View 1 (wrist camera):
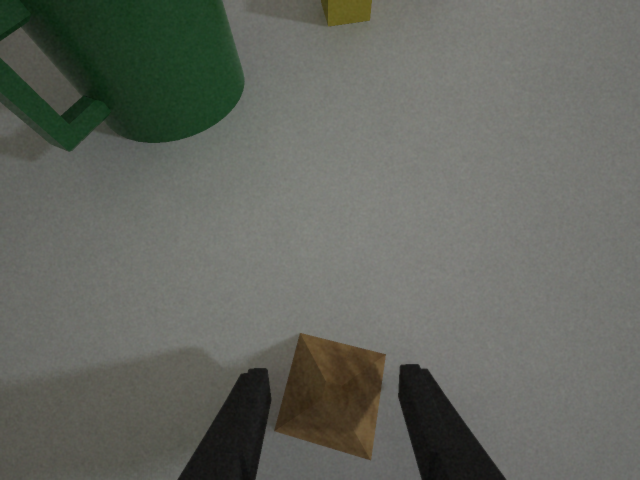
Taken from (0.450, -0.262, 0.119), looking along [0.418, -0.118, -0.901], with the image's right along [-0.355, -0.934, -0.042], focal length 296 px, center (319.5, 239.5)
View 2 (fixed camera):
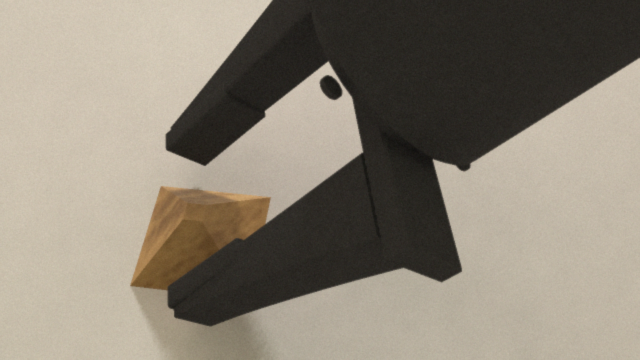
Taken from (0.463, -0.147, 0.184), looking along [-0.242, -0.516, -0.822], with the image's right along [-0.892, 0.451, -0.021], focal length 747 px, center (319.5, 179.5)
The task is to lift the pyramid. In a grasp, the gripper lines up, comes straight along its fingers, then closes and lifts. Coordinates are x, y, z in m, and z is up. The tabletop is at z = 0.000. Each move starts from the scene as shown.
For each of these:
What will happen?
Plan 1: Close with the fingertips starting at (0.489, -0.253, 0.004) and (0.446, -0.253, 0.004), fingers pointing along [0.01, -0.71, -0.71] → A finger hits the pyramid on the way in.
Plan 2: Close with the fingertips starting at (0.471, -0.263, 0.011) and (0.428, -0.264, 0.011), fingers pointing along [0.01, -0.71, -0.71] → It slips out of the fingers as they lift.
